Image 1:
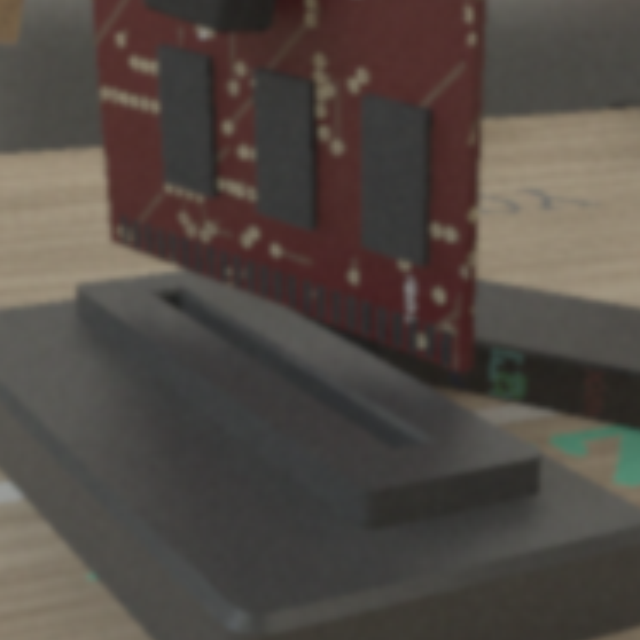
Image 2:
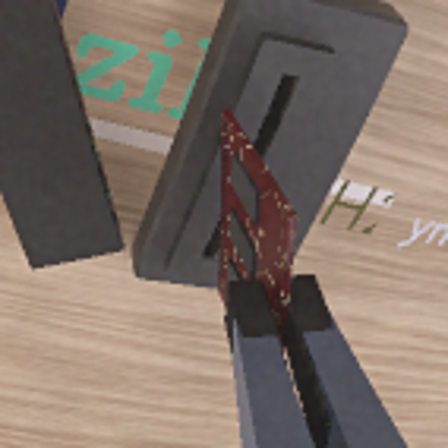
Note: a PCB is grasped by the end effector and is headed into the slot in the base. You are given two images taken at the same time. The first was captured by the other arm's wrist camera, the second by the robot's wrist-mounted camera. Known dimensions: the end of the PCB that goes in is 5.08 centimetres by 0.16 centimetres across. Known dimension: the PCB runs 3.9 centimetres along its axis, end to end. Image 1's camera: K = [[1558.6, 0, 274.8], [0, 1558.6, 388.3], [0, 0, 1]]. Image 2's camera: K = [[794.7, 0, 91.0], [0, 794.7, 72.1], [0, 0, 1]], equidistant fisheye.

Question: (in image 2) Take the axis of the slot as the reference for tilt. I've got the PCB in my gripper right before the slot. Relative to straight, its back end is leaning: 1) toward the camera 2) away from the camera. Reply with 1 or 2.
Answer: 1

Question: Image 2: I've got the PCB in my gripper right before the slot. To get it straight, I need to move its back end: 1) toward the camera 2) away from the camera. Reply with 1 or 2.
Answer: 2

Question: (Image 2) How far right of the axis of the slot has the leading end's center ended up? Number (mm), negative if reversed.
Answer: -7

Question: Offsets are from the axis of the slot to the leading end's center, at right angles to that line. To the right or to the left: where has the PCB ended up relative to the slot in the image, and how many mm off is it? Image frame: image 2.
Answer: To the left, 7 mm

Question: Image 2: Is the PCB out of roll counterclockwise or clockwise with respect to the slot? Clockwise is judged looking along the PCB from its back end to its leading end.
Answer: counterclockwise

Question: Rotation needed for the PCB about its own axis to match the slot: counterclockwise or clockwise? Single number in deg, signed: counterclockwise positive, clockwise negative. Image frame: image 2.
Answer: -18

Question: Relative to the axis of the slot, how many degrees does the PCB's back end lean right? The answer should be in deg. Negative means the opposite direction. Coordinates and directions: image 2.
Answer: 7

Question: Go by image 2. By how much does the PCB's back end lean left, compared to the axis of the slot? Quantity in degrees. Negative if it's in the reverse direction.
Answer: -7

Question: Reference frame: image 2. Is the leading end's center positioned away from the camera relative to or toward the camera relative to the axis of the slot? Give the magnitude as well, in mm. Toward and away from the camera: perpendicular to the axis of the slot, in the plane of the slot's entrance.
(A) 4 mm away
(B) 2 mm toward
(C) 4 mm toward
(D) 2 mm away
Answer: A

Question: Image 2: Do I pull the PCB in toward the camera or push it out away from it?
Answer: Pull it in toward the camera, 4 mm.
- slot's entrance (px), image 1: [273, 356]
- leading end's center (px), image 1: [274, 299]
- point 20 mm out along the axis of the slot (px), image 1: [274, 158]
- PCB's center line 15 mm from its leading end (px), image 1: [271, 162]
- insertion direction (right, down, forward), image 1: [-0.01, 0.94, 0.34]
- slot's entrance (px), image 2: [247, 175]
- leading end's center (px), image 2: [223, 207]
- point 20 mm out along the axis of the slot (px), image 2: [267, 233]
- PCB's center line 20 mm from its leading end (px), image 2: [251, 262]
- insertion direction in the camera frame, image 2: [-0.06, -0.50, 0.86]
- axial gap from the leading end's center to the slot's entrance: 3 mm
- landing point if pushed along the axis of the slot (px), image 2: [220, 197]
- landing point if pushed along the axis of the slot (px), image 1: [274, 331]

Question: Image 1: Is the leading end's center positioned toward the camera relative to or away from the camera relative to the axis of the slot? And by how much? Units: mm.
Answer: 8 mm away

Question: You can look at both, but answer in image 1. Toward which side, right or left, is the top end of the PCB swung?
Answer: left
